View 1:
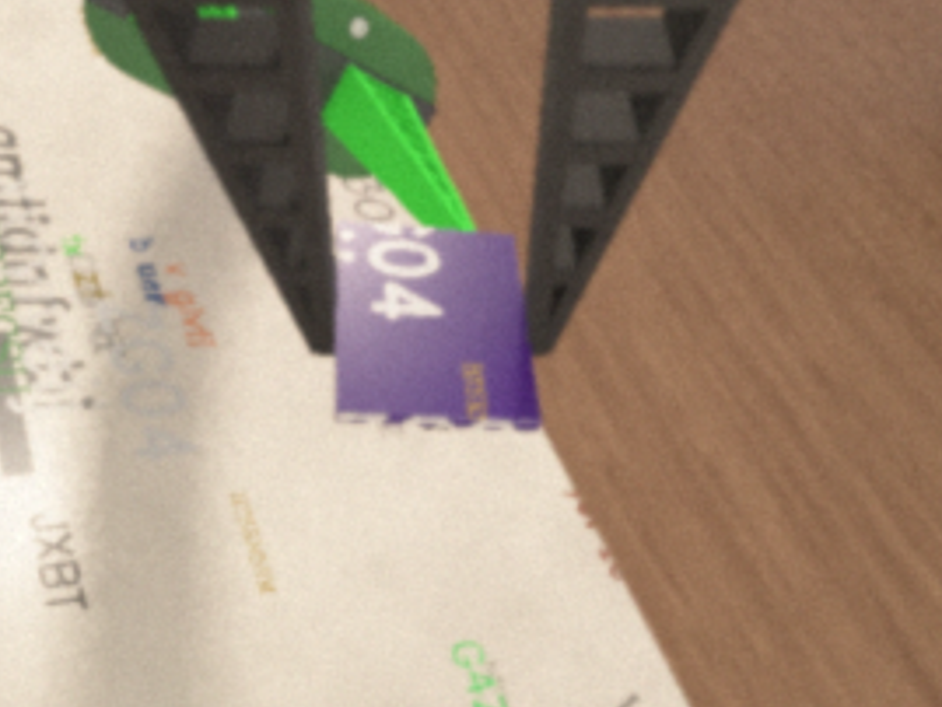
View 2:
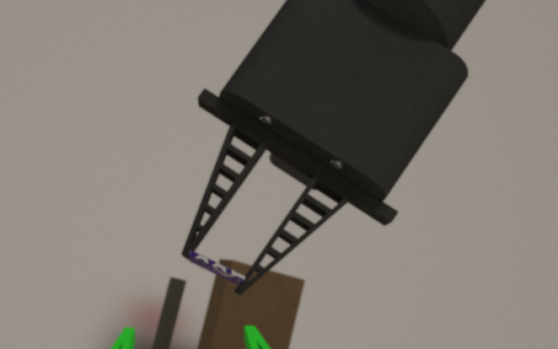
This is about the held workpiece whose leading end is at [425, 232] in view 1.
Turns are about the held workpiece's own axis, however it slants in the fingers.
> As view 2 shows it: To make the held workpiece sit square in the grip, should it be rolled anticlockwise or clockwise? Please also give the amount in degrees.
Clockwise, 9 degrees
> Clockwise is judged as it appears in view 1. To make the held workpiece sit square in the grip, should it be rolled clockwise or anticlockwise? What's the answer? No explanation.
Anticlockwise
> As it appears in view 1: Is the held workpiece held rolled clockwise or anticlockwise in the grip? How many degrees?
Clockwise, 9 degrees
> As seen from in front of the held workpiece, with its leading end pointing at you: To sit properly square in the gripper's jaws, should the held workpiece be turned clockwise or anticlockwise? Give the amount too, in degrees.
Clockwise, 9 degrees
